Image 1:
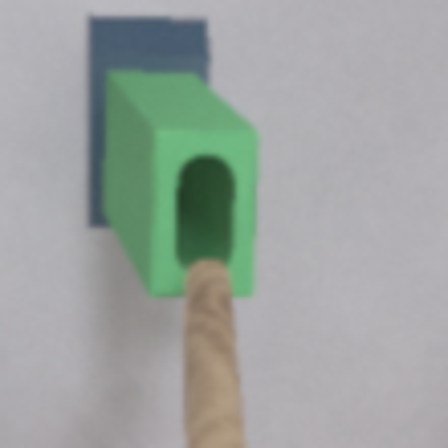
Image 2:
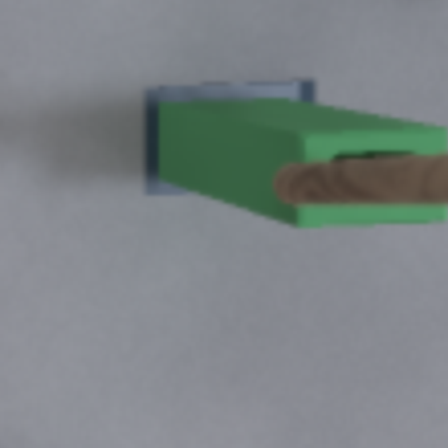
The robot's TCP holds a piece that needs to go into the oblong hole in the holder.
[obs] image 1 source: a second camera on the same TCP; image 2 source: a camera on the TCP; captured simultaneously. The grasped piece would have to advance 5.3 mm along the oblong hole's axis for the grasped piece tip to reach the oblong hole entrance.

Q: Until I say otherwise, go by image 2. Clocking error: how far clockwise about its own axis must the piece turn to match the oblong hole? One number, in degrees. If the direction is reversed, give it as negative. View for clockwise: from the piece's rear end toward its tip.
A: 0.0

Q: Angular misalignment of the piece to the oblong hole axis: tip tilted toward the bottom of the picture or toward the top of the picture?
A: Down

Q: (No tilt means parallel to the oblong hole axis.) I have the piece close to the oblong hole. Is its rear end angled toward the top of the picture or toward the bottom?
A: Top

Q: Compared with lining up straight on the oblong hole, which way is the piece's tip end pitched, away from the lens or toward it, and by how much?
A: Away from the lens, 6.2°

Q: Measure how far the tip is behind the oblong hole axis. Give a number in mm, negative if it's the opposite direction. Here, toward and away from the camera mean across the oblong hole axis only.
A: -6.6
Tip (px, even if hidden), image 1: [206, 312]
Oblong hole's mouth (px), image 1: [205, 215]
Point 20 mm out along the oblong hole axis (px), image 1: [242, 263]
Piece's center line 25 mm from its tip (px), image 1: [212, 417]
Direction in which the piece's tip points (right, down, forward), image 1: [-0.06, -0.27, 0.96]
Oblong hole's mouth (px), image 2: [375, 178]
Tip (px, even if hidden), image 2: [323, 183]
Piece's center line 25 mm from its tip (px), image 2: [422, 179]
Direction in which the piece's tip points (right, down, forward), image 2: [0.00, -0.02, 1.00]
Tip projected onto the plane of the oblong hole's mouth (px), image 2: [300, 176]
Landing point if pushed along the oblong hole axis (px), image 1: [197, 298]

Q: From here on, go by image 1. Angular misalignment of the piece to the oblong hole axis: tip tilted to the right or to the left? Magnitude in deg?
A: Right, 6.8°

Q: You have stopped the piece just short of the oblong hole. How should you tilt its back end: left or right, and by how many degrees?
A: Right, 6.8°
